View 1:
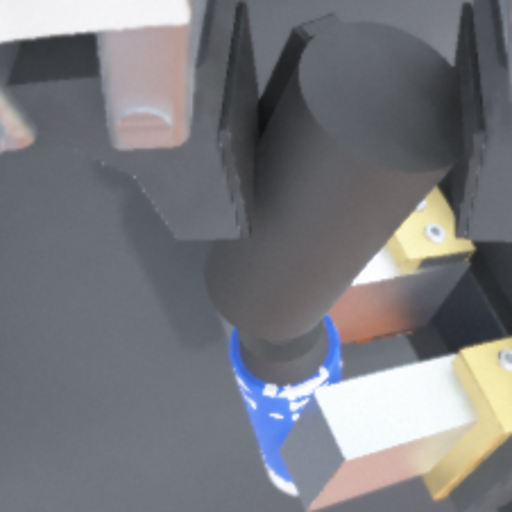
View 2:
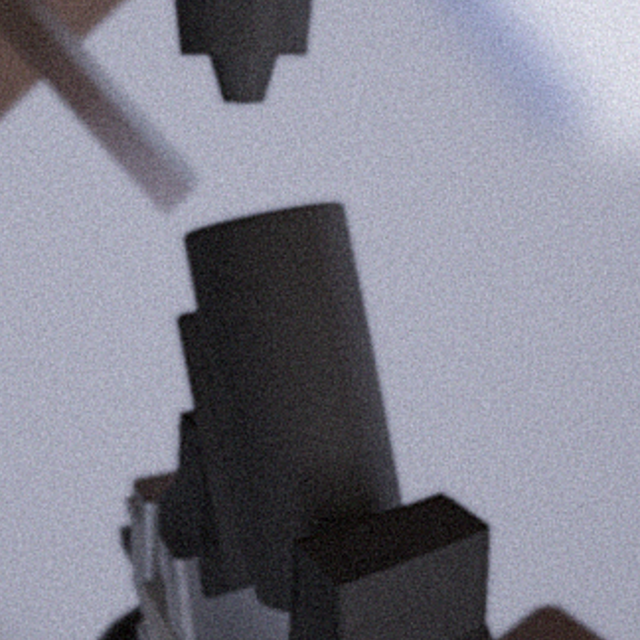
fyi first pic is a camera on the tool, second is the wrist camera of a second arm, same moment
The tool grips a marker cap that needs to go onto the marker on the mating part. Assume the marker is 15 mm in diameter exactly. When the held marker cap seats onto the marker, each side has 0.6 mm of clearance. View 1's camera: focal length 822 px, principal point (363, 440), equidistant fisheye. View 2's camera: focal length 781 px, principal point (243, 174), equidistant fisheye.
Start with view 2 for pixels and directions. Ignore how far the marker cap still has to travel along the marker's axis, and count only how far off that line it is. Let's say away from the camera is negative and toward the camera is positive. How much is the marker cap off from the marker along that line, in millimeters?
-1.0 mm
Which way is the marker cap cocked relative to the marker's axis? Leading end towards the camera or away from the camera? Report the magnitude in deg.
Away, 18°
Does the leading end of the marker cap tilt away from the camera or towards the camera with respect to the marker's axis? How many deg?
Away, 18°
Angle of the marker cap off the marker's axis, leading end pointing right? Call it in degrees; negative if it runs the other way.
-11
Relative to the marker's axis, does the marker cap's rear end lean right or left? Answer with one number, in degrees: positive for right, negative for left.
11
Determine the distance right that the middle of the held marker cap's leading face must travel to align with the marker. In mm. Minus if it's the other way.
-2.1
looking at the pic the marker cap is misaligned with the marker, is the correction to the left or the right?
to the left
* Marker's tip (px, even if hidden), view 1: (277, 308)
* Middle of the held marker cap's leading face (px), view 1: (269, 279)
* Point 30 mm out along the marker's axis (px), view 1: (256, 190)
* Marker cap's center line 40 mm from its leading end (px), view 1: (383, 102)
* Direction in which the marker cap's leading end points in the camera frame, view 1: [-0.37, 0.26, 0.89]
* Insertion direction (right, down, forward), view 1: [-0.01, 0.32, 0.95]
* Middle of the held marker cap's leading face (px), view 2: (263, 219)
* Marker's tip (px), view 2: (243, 102)
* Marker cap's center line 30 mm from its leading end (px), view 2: (316, 484)
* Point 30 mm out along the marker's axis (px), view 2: (243, 367)
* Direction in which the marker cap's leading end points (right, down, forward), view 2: [-0.19, -0.97, 0.15]
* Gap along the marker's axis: 12.8 mm
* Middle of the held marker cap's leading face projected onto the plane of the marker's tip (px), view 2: (263, 101)
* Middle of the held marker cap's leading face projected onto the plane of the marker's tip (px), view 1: (277, 322)
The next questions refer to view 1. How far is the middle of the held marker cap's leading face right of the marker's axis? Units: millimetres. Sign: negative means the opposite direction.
-0.4
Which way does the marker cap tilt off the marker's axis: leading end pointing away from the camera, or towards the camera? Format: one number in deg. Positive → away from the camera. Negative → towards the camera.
7
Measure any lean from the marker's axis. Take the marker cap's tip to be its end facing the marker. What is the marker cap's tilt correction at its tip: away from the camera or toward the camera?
The tip needs 7° toward the camera.
